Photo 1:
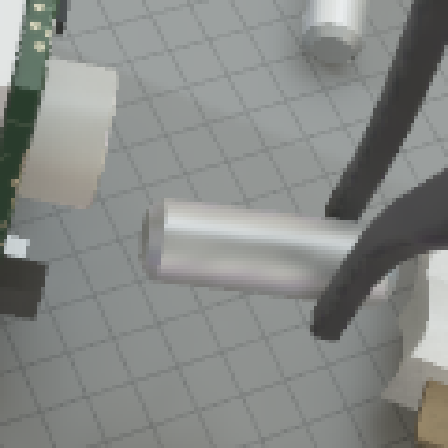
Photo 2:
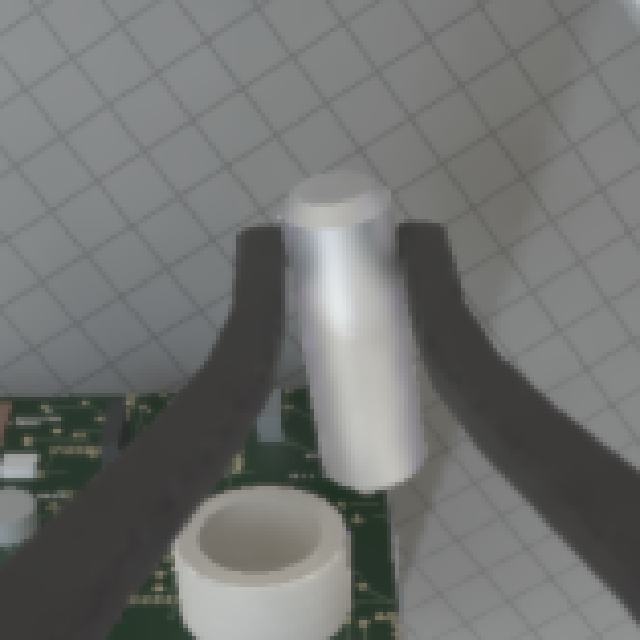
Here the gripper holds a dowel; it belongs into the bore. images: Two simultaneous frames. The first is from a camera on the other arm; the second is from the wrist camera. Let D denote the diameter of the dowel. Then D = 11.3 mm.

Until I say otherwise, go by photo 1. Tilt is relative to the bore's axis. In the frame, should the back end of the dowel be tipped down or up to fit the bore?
down
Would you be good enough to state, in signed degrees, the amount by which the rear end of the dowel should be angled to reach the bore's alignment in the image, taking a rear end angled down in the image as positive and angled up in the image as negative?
+5°
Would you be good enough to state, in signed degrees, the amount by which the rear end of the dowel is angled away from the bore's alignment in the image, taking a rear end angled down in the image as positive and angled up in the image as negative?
-5°
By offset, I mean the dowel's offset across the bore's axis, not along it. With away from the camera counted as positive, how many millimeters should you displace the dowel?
6.1 mm
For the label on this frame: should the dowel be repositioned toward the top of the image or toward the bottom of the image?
Top
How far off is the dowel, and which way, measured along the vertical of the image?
11.7 mm toward the bottom
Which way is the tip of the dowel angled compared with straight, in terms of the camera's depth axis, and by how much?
Toward the camera, 2°
